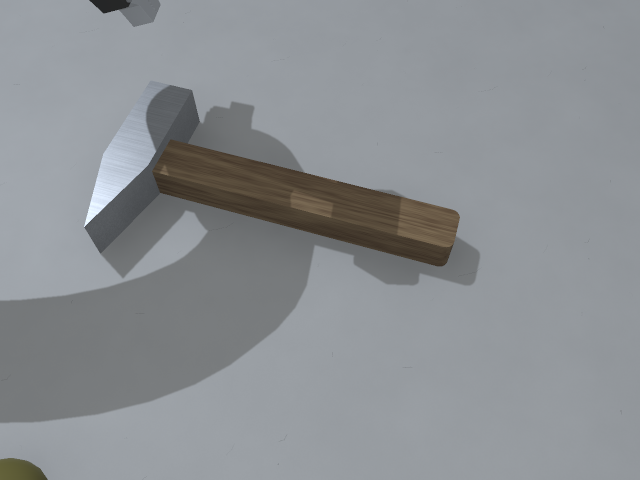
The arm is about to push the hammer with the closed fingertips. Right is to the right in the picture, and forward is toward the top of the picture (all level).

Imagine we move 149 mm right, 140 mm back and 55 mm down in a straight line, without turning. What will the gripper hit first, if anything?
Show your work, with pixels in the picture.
Path of the gripper's tip: (147, 15) to (371, 235)
Height above the table: 68 mm to 13 mm
After 160 mm, a finger hits the hammer at (301, 180).
Answer: The hammer
